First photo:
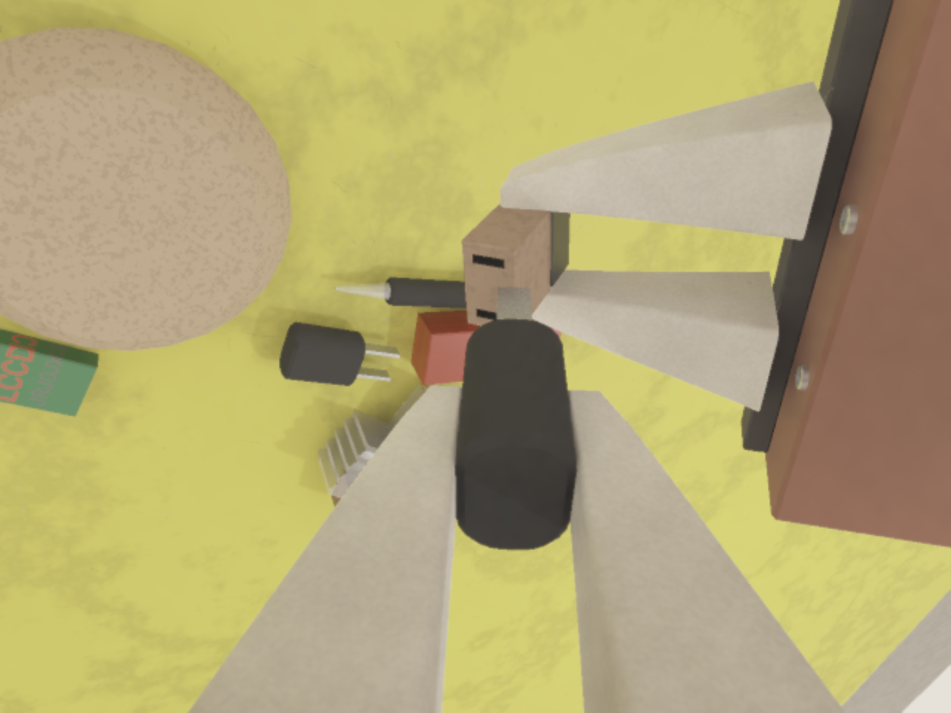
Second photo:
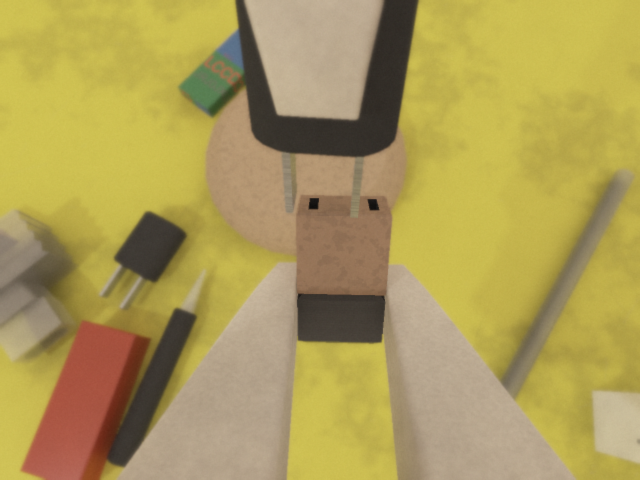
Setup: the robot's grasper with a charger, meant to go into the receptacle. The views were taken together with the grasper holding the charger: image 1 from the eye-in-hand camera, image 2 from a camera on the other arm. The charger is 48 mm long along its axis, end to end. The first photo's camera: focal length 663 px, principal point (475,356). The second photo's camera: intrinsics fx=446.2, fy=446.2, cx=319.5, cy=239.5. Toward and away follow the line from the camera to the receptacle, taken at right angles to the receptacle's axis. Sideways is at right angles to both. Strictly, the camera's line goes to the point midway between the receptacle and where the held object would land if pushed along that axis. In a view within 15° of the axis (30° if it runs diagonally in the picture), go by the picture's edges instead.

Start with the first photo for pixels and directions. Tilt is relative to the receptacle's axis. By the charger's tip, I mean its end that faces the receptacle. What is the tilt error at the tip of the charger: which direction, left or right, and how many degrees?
Left, 19°
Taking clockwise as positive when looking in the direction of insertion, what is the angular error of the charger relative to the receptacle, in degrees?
4°
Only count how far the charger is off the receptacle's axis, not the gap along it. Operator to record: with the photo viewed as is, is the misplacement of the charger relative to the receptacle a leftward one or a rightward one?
Rightward
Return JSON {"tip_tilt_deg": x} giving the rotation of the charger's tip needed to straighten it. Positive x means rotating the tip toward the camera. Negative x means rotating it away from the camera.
{"tip_tilt_deg": 14}
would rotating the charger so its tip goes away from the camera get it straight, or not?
no
